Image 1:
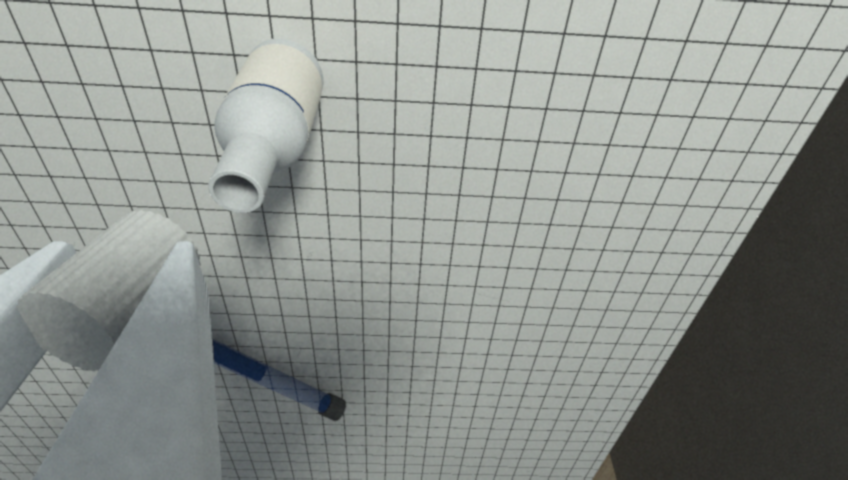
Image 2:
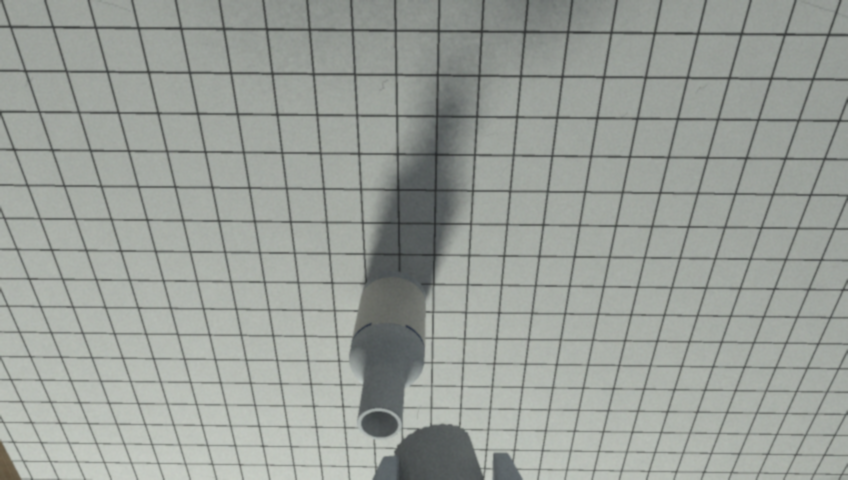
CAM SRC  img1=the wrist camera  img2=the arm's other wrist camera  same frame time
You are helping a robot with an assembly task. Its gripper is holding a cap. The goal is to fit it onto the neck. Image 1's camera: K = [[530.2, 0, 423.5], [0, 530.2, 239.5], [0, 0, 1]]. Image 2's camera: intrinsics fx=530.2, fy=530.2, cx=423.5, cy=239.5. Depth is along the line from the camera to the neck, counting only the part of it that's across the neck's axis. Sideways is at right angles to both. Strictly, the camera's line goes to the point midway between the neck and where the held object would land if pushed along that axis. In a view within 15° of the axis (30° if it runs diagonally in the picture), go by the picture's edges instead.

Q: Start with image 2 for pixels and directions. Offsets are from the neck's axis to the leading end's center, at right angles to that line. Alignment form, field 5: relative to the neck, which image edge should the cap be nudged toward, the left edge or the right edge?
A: Left edge
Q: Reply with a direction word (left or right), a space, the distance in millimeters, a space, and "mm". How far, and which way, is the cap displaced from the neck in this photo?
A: right 13.1 mm
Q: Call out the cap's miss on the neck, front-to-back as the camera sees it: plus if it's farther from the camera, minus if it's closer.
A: -6.4 mm
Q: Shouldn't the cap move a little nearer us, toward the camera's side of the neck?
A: No
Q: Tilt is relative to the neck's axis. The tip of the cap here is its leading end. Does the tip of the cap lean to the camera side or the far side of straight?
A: It leans to the camera side, by 5°.
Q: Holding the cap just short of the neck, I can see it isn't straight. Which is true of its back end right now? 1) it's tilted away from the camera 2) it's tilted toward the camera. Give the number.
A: 1
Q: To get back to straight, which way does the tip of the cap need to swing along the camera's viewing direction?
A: Away from the camera
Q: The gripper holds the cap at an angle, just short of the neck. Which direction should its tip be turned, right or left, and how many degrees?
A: Right, 14 degrees
